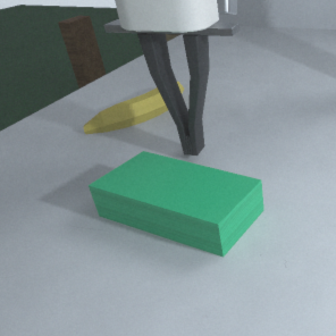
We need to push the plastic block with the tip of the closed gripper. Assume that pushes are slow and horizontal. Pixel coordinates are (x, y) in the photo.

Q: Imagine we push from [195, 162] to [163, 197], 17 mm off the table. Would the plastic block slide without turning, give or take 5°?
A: No.
